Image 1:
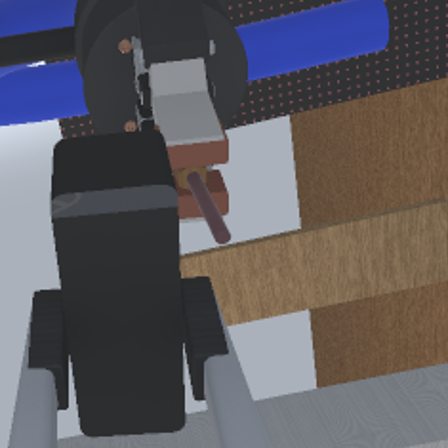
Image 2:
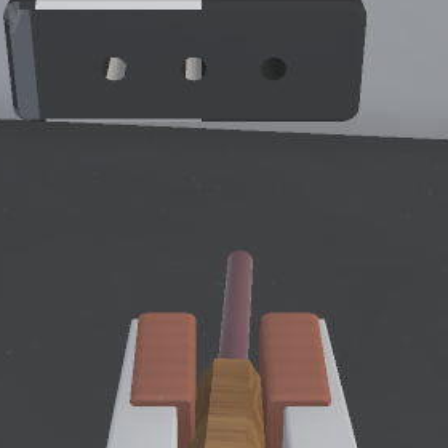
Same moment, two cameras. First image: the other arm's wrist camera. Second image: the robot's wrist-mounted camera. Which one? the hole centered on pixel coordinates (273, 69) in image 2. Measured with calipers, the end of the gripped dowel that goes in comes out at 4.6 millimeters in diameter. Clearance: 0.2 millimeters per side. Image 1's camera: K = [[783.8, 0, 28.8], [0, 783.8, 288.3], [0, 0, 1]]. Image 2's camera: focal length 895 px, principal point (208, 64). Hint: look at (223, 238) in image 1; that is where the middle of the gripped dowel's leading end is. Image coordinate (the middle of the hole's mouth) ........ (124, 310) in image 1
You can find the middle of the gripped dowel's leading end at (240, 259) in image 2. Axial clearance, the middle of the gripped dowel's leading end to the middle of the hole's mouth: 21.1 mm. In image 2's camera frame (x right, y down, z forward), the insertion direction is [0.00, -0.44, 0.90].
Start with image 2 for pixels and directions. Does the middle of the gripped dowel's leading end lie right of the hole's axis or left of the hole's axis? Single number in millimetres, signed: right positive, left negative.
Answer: -9.5
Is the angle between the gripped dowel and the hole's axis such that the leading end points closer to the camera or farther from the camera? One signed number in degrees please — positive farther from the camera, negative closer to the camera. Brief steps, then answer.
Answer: If it were straight, the gripped dowel would be seen about 39° from end-on
It's seen about 32° from end-on
Its rear end leans 39 - 32 = 7° closer to the camera, so its leading end points farther from the camera
Answer: +7
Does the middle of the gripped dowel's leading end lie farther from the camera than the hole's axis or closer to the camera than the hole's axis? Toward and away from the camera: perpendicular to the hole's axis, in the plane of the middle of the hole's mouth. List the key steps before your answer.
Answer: Image 2: leading end at (240, 259), hole at (273, 69)
Image 1: leading end at (223, 238), hole at (124, 310)
Let g be the gap along the axis, d the offset away from image 2's camera, and s the offset to the right in image 2
s ≈ -9.5 mm
In image 2 it looks 34.3 mm out along the axis: 0.45 g + 0.89 d + 0.05 s = 34.3
In image 1 it looks 17.7 mm out along the axis: 0.59 g - 0.09 d - 0.8 s = 17.7
Solving: g = 21.4 mm, d = 28.2 mm
Answer: farther
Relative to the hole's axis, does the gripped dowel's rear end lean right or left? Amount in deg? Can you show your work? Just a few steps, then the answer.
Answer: Leading end at (240, 259)
30 mm back along its center line: (232, 363)
If it were straight, that would be at (246, 382)
The difference has a component of 11.8 px left
At about 6.42 px/mm, that's 11.8 / 6.42 = 1.8 mm
Its rear end leans asin(1.8 / 30) = 3° that way, so its leading end points right
Answer: 3 degrees left
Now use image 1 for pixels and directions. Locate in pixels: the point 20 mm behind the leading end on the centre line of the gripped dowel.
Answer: (205, 201)
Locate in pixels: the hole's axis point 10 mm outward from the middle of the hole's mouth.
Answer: (123, 289)
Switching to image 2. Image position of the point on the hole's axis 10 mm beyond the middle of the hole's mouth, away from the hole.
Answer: (277, 93)
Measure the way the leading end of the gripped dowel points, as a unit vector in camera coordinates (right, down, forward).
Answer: [0.07, -0.33, 0.94]
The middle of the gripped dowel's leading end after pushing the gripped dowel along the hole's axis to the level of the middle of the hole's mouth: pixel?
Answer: (237, 194)
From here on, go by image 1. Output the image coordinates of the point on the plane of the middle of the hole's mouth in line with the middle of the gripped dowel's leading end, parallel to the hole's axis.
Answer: (236, 280)
